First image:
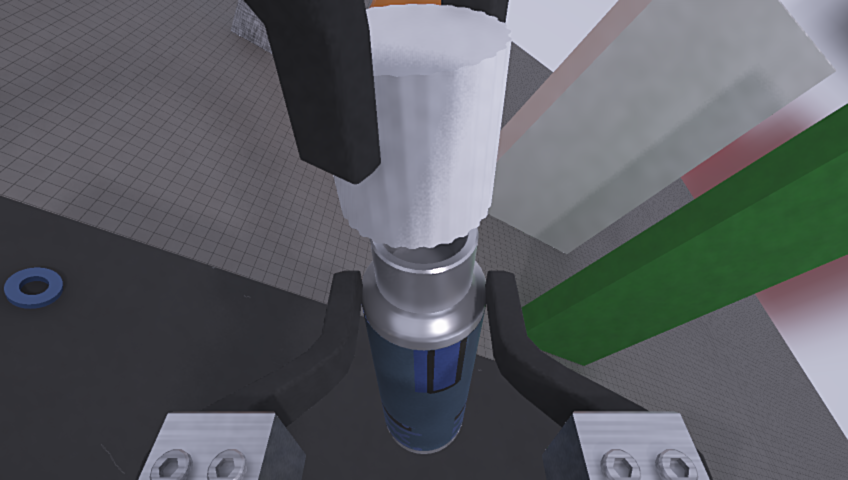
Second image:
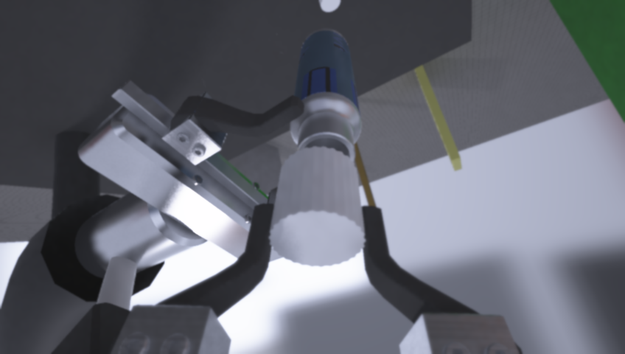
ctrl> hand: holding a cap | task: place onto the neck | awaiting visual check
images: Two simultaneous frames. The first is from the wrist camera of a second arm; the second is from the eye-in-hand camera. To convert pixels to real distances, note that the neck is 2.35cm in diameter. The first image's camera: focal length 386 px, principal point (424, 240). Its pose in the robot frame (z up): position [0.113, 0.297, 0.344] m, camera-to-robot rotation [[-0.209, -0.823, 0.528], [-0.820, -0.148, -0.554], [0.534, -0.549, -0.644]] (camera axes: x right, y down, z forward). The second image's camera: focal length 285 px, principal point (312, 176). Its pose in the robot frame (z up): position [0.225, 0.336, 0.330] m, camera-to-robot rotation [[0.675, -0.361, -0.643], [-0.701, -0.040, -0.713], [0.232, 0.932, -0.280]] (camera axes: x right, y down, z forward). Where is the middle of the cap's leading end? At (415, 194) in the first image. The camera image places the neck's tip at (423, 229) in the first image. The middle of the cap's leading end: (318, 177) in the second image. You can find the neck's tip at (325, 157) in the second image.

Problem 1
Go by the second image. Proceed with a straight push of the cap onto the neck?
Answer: No. Shift the cap 3 mm to the right. Then guide it straight on.
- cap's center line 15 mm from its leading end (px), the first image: (411, 121)
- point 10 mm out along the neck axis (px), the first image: (423, 193)
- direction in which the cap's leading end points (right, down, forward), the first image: [0.03, 0.70, 0.71]
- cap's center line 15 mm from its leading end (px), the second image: (317, 208)
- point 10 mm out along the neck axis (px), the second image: (325, 174)
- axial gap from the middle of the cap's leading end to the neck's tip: 12 mm
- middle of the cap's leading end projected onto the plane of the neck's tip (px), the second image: (319, 157)
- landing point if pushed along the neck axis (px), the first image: (416, 236)
